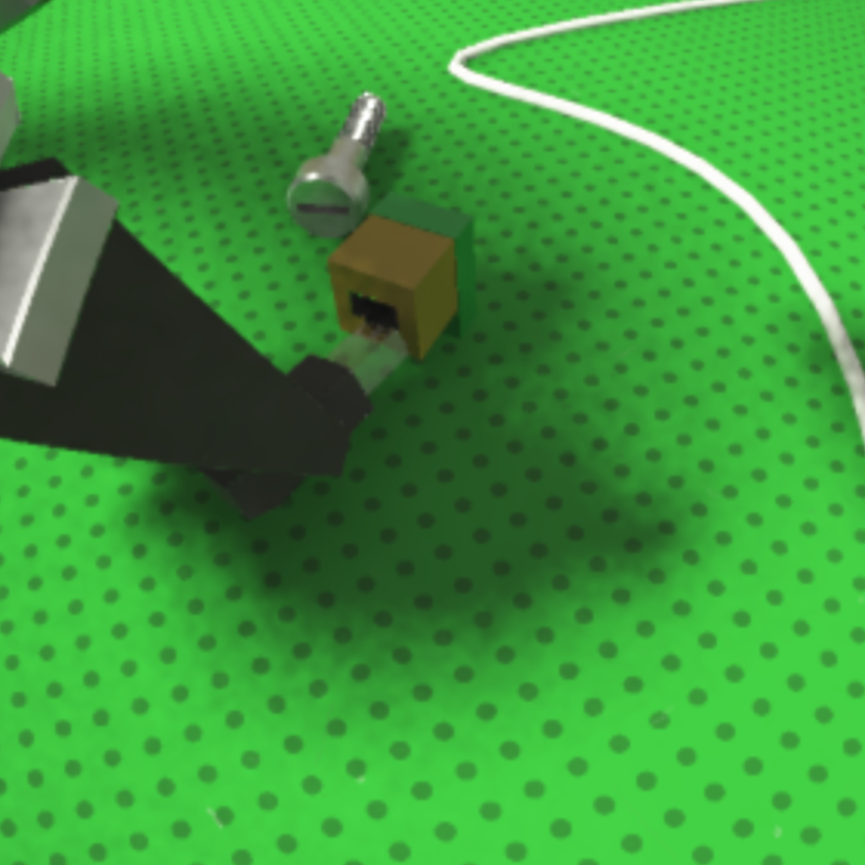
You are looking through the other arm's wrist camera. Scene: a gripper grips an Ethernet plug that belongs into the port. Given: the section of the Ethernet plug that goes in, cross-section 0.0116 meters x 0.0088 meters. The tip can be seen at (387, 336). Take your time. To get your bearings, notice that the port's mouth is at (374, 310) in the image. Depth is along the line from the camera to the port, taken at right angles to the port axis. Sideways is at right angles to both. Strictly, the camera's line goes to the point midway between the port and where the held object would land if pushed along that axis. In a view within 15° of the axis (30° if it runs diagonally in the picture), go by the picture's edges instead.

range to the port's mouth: 18.1 cm
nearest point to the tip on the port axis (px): (368, 318)
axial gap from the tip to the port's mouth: 3 mm

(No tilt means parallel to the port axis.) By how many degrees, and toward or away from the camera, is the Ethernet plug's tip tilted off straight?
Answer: 11 degrees, toward the camera.

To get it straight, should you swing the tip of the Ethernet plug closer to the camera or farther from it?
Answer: farther
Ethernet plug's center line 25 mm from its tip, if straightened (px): (326, 414)

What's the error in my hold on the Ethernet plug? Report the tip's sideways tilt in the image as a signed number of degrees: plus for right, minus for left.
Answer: 7°
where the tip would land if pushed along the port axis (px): (393, 328)

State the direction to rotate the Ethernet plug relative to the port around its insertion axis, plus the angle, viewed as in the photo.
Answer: clockwise, 21°

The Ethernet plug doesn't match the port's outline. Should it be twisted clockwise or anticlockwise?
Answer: clockwise
